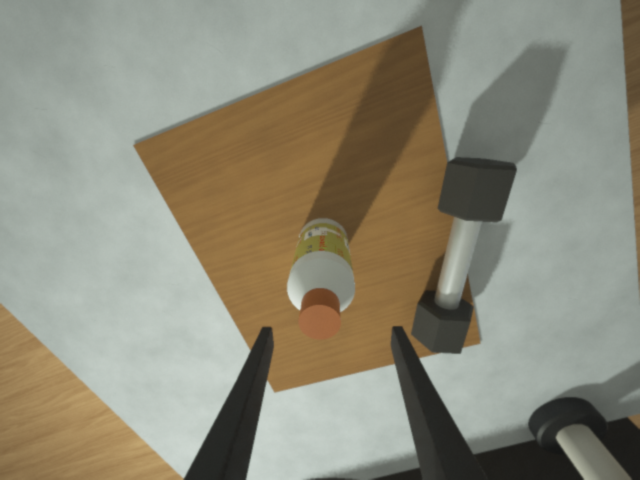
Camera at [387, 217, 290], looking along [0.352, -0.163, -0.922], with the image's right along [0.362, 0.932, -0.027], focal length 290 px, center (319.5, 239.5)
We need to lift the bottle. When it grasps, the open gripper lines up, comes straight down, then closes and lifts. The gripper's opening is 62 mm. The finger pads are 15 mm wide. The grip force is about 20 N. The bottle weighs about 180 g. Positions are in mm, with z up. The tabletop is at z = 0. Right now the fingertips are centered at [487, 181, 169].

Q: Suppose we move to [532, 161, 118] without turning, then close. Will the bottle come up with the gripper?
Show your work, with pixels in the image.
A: Open fingertips: [285, 341] and [367, 340]
Their height above the table: 118 mm
Way in: clear.
Between the pads: nothing. They close 10 mm to the side of it.
Answer: No.
